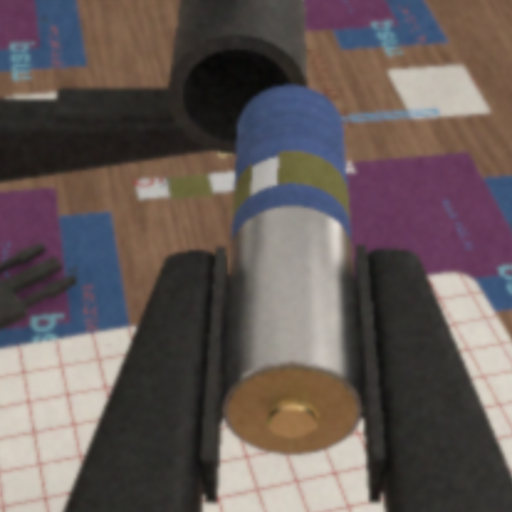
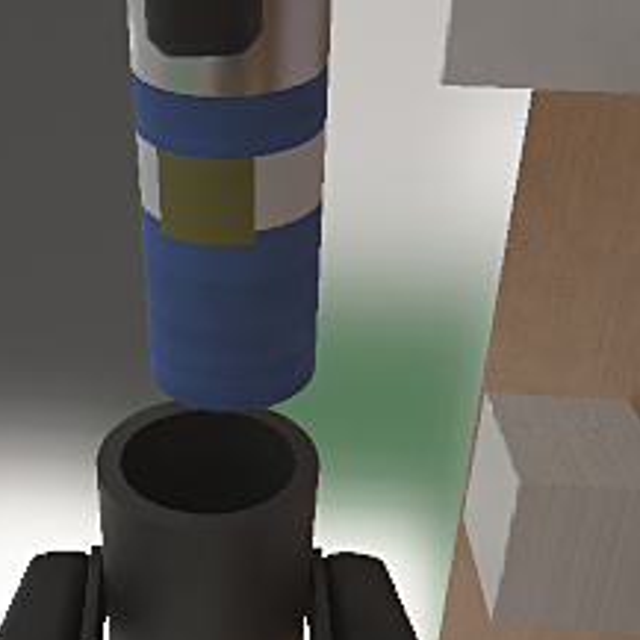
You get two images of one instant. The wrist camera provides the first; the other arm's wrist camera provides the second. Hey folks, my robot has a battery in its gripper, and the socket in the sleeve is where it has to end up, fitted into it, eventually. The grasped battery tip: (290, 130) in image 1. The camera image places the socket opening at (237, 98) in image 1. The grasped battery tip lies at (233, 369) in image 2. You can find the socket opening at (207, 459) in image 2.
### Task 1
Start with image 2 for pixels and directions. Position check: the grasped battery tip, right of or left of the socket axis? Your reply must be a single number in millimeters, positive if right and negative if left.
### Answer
2.0

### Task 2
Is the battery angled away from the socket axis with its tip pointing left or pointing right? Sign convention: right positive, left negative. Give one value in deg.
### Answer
2

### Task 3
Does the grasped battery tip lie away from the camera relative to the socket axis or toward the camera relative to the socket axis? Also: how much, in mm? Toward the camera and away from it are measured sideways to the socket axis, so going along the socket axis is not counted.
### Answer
away, 7.2 mm
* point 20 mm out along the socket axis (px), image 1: (233, 190)
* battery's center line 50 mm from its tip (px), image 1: (292, 413)
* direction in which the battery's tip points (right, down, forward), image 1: [0.02, -0.71, 0.70]
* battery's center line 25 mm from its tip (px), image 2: (230, 70)
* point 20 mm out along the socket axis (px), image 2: (210, 238)
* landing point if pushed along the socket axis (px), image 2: (231, 412)
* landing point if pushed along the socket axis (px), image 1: (289, 111)
